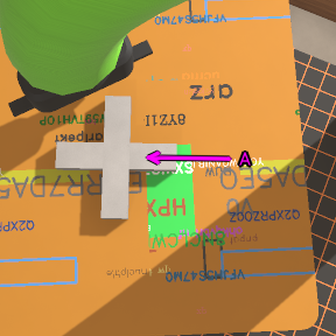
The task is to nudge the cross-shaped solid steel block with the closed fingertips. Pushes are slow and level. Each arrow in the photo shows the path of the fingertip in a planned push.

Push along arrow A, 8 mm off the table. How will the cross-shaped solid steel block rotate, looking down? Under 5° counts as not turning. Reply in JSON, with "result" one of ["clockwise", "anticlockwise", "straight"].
{"result": "straight"}
